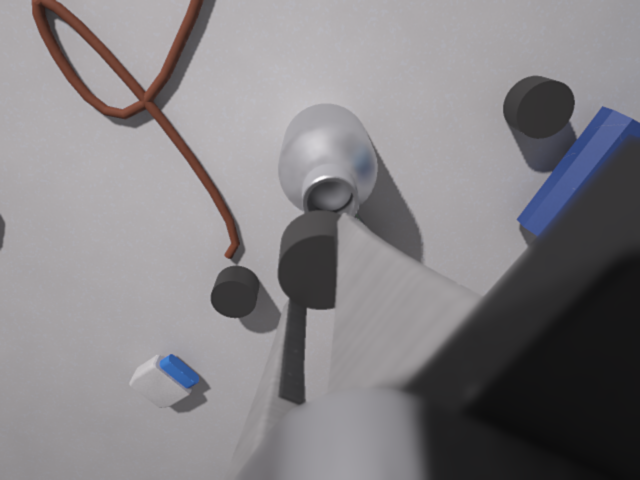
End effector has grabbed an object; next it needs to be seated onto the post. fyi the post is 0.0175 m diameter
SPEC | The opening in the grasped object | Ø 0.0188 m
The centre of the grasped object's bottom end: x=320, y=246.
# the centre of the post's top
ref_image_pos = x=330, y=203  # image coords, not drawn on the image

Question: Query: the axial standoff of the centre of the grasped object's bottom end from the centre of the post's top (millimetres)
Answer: 17.6

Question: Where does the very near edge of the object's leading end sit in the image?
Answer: x=318, y=209

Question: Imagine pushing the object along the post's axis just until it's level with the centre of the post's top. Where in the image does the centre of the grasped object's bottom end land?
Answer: x=319, y=218

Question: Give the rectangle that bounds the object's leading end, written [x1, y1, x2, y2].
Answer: [280, 210, 360, 279]

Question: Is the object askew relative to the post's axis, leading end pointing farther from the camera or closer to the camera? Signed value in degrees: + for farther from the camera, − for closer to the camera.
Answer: -1

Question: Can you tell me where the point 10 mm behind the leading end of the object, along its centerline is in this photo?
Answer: x=321, y=265

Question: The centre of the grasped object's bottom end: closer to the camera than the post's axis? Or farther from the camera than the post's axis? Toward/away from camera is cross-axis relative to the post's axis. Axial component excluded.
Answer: Farther

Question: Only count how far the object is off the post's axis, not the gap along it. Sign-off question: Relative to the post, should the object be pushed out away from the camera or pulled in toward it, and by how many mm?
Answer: In toward the camera, 4.7 mm

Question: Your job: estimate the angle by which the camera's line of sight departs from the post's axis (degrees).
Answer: 23
